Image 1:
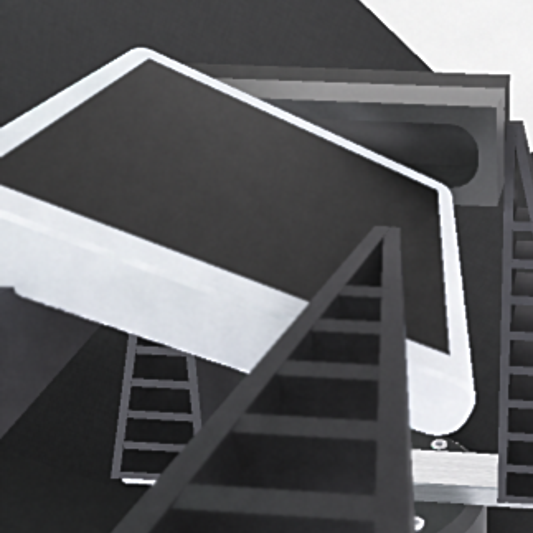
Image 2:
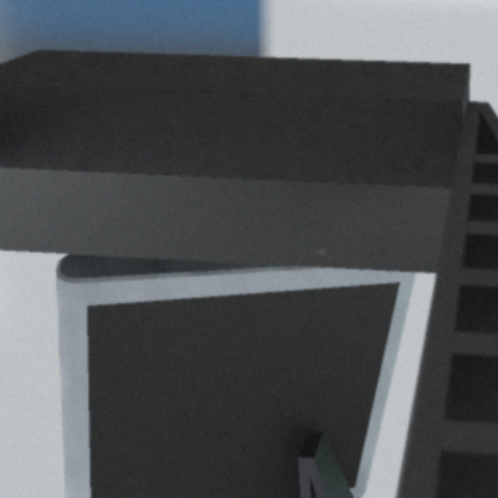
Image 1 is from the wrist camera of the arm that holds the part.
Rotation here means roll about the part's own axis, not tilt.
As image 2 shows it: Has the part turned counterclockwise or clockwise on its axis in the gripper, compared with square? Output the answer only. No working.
Counterclockwise
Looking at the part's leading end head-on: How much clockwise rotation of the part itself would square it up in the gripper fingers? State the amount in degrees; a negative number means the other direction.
28
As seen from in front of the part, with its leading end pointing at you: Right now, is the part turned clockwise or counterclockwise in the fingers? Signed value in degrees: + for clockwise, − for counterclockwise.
-28
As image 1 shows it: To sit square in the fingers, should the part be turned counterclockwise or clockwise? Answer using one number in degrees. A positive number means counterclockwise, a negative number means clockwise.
28
